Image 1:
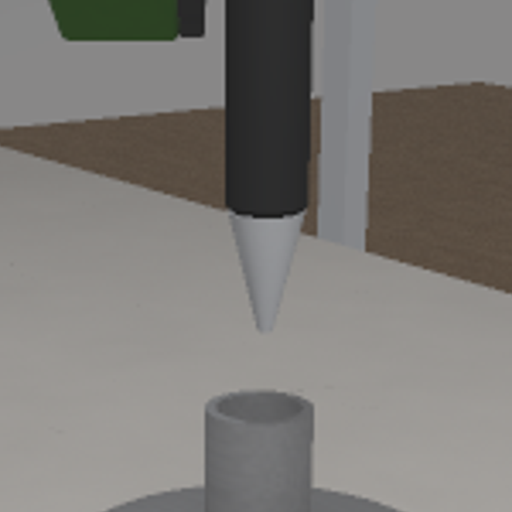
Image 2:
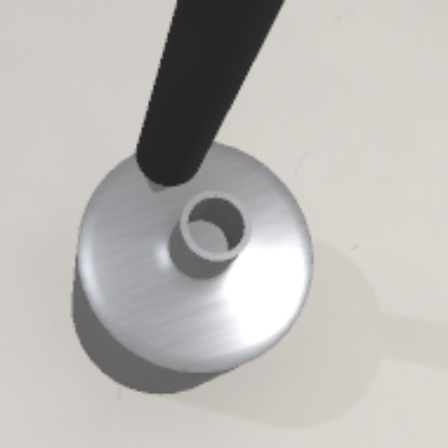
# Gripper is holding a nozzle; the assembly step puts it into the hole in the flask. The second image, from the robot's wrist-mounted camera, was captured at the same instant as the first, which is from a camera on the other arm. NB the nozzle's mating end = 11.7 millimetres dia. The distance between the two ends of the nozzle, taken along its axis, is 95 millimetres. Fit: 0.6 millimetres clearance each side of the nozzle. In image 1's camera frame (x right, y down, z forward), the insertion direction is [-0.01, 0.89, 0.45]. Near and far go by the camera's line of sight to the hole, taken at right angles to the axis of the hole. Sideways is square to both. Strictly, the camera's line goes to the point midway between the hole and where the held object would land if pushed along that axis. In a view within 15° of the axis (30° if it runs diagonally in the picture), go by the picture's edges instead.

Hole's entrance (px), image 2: (216, 225)
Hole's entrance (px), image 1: (259, 407)
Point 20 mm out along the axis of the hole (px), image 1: (261, 271)
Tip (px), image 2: (155, 187)
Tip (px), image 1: (265, 330)

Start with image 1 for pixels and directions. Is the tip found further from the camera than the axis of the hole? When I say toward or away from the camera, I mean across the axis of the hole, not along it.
Yes

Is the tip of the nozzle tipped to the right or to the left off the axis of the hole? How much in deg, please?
0°

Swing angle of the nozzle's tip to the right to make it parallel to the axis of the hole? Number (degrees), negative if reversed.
0
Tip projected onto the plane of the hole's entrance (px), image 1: (264, 376)
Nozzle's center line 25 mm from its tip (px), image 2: (173, 143)
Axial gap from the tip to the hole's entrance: 7 mm
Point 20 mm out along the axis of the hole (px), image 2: (236, 196)

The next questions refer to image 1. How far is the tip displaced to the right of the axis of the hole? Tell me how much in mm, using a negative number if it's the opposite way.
1
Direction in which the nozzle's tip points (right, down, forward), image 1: [0.00, 0.89, 0.46]
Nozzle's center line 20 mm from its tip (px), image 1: (266, 198)
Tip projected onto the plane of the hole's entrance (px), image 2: (151, 198)
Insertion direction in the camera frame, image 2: [-0.01, 0.23, 0.97]
